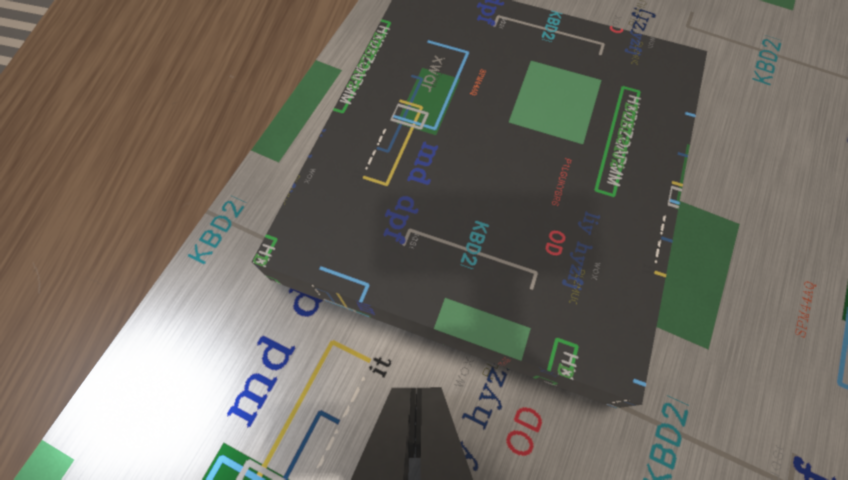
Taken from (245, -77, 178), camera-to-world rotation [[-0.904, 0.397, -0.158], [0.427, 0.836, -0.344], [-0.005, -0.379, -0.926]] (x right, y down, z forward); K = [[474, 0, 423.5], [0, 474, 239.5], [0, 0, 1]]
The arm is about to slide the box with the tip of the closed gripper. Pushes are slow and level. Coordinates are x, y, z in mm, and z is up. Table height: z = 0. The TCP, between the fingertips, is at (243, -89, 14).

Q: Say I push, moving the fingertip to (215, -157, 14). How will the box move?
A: It slides, and turns clockwise by about 15° (seen from above).
